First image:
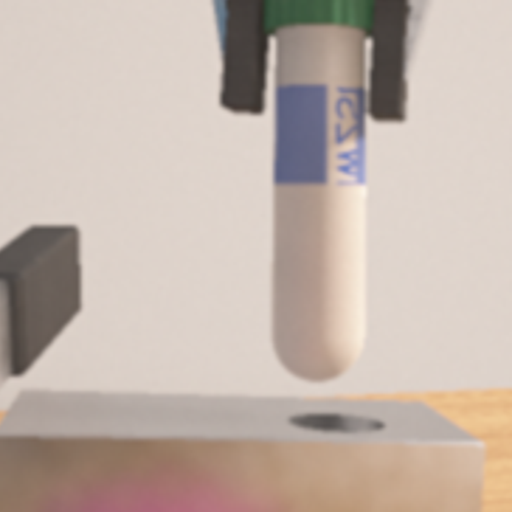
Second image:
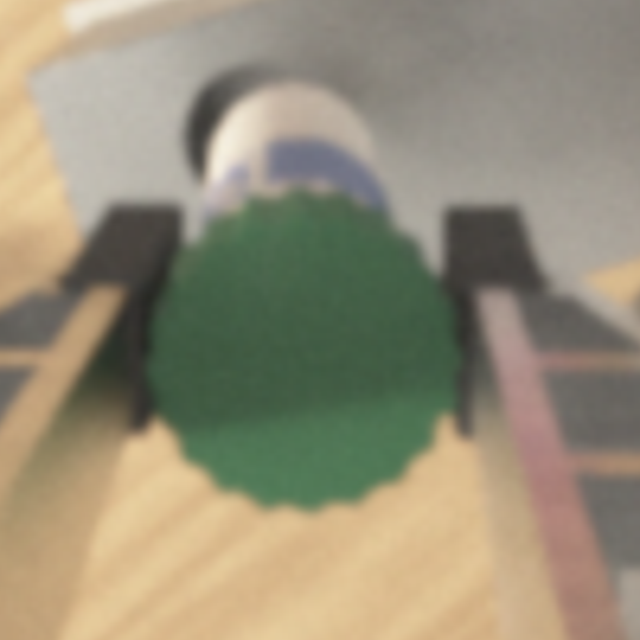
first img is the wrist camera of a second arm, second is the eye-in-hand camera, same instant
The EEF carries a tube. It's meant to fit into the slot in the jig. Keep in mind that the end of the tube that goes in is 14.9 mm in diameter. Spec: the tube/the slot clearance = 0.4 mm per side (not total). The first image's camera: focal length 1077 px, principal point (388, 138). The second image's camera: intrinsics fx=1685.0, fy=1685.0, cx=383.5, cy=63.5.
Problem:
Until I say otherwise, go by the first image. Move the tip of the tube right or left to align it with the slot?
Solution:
Right
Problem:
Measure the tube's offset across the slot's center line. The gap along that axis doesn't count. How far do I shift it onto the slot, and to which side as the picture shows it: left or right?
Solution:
3.5 mm to the right
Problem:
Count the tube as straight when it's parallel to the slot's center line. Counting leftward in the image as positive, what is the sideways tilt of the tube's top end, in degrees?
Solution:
3°
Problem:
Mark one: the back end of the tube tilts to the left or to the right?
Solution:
left
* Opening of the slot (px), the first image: (336, 422)
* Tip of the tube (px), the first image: (317, 381)
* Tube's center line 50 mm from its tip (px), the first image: (320, 72)
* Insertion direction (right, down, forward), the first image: [-0.06, 0.99, -0.08]
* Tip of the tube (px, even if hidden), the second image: (292, 148)
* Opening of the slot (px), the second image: (261, 139)
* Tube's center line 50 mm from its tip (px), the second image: (301, 299)
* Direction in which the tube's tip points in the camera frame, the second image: [-0.07, -0.15, 0.99]
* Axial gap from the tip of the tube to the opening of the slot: 6.4 mm
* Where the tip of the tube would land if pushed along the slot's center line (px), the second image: (295, 135)
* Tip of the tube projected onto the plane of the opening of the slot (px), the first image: (314, 421)
